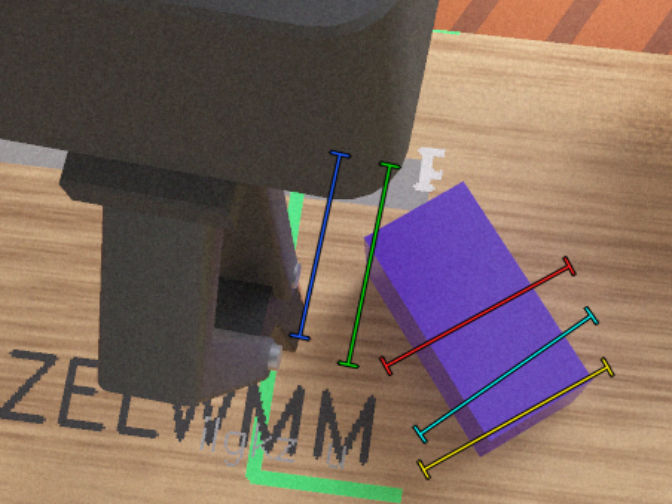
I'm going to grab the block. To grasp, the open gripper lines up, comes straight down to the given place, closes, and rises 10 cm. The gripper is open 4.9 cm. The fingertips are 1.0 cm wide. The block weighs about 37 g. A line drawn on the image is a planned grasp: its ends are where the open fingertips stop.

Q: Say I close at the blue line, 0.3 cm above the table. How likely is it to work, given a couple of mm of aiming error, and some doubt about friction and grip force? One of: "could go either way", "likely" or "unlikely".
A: unlikely
